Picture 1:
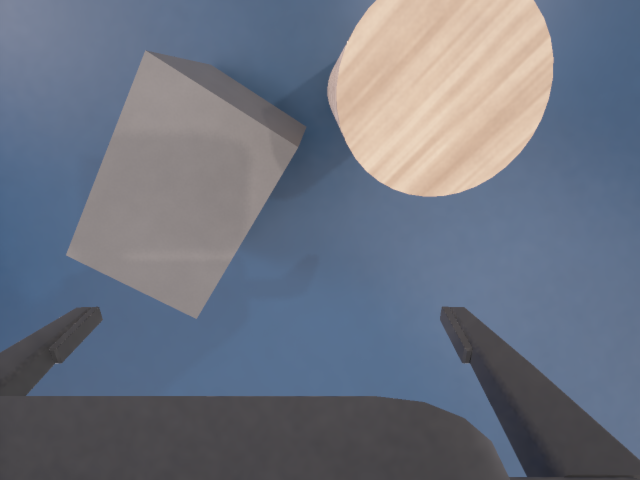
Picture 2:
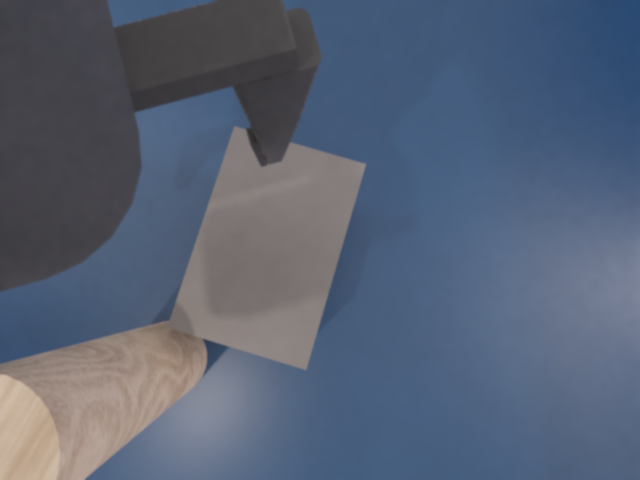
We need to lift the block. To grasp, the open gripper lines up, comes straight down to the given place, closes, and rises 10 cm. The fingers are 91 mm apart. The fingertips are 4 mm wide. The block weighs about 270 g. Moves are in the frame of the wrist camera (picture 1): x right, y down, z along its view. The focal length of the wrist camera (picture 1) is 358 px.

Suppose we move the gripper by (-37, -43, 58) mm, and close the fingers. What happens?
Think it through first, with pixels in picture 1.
Open fingertips: (97, 185) and (308, 185)
Their height above the table: 39 mm
Way in: clear.
The fingers overlap it by 30 mm from their tips.
Width at the pads: 65 mm
Once gripped, the pads press on it about 30° from head-on.
Weight: about 270 g
Center of mass: (204, 181), 1 mm horizontally from the middle of where it's gripped
The pads can hold that.
Answer: It's held firmly, and lifts cleanly.

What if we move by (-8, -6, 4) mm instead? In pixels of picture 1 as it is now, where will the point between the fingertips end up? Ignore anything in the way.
(245, 288)

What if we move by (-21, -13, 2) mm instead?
(194, 263)
